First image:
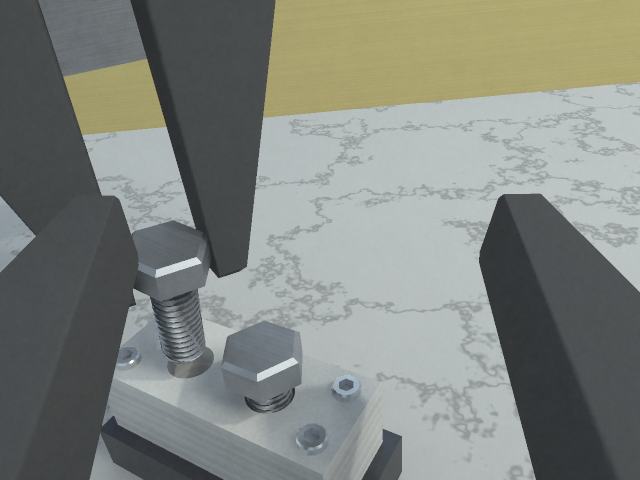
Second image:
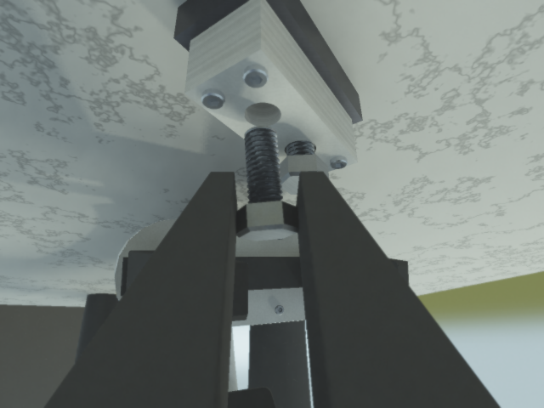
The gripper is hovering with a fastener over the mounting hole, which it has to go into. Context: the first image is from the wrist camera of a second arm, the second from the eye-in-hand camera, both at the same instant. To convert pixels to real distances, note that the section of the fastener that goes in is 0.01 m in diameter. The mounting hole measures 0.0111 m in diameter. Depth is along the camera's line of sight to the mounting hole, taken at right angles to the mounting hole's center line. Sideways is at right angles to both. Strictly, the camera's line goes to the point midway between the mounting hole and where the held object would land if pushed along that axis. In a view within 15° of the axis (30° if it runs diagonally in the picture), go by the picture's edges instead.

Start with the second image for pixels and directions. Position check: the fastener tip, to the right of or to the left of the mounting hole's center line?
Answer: Left
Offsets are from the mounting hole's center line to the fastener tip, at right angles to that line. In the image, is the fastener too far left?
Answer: Yes
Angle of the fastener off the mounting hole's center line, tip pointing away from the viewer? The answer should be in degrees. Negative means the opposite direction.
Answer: -7
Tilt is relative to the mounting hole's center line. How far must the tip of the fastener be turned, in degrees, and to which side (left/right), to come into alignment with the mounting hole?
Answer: 4 degrees, right
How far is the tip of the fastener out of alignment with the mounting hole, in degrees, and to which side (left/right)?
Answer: 4 degrees, left
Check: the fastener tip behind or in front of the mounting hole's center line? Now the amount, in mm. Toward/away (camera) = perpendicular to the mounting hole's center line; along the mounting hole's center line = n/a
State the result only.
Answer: 1 mm behind
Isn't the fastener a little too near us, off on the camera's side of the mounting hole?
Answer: No
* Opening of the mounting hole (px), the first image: [190, 361]
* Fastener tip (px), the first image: [184, 348]
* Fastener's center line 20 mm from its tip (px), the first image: [172, 283]
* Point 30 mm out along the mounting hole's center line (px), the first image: [160, 256]
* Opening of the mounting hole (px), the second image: [262, 115]
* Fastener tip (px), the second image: [260, 133]
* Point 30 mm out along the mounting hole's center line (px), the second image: [263, 207]
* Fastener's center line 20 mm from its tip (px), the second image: [265, 198]
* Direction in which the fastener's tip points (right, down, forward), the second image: [-0.08, -0.95, 0.29]
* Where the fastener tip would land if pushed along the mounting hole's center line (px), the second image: [260, 118]
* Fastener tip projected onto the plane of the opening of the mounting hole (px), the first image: [189, 366]
